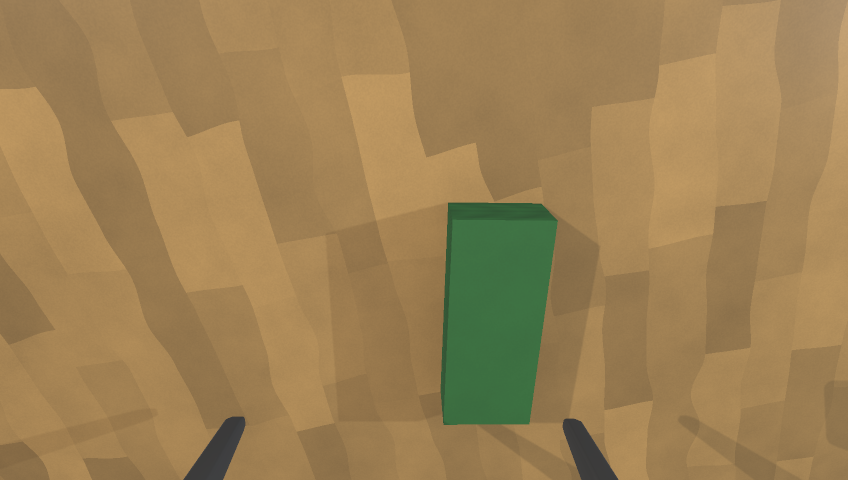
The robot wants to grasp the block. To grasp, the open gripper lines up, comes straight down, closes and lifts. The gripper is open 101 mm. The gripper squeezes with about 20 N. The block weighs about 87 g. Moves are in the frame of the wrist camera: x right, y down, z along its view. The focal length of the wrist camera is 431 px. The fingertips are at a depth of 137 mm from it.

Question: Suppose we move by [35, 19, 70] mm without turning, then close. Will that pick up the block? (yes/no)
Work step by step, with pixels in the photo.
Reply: Open fingertips: [379, 399] and [589, 401]
Their height above the table: 16 mm
Way in: clear.
The fingers overlap it by 7 mm from their tips.
Width at the pads: 40 mm
Once gripped, the pads press on it head-on.
Weight: about 87 g
Center of mass: [490, 318], 43 mm horizontally from the middle of where it's gripped
The pads can hold that.
Answer: yes

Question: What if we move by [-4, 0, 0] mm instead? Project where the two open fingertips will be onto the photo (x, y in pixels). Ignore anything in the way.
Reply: [231, 421] and [549, 423]

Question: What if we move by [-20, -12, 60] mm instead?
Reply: [256, 339] and [478, 342]

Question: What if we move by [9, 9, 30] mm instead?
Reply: [299, 412] and [560, 414]

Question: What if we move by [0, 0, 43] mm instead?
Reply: [288, 377] and [529, 379]
